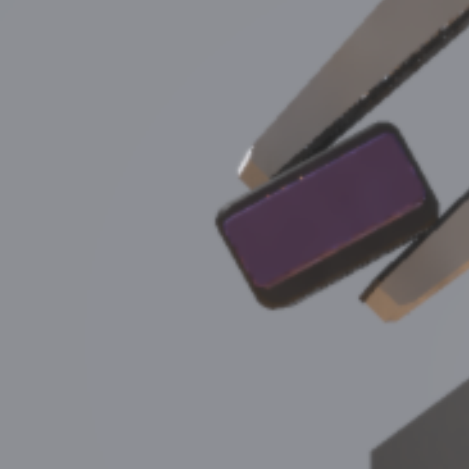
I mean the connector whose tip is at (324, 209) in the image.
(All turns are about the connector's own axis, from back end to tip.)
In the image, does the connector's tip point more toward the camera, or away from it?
Toward

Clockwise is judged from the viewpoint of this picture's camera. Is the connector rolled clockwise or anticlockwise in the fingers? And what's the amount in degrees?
17° clockwise
